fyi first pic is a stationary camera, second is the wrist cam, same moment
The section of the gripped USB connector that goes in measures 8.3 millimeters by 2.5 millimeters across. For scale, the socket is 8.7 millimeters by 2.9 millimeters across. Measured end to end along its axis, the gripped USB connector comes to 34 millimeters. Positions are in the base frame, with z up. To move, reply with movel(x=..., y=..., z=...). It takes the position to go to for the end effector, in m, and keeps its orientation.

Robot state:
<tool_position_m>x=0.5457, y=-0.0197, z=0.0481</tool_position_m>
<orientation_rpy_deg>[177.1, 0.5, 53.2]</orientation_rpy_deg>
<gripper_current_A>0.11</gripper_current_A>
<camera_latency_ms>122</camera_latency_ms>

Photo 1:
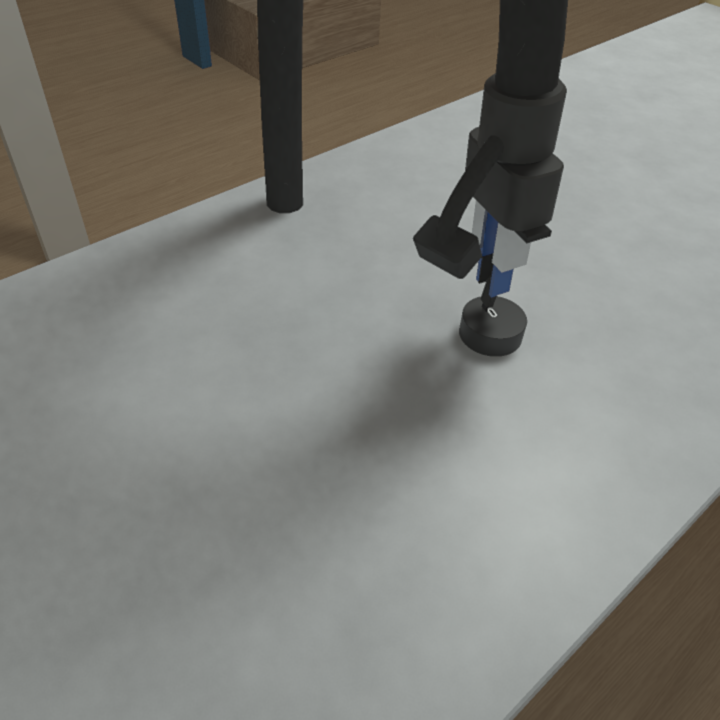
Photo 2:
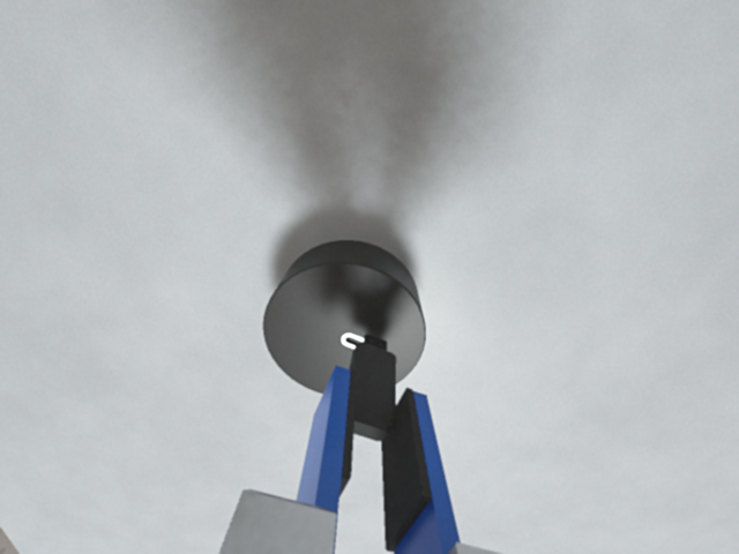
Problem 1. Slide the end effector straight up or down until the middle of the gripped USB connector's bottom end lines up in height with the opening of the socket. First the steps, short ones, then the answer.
Now at x=0.5457, y=-0.0197, z=0.0481
Move by x=0.0000, y=0.0000, z=-0.0019
x: 0.5457 + 0.0000 = 0.5457
y: -0.0197 + 0.0000 = -0.0197
z: 0.0481 - 0.0019 = 0.0462
=> movel(x=0.5457, y=-0.0197, z=0.0462)
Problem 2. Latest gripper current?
0.11 A
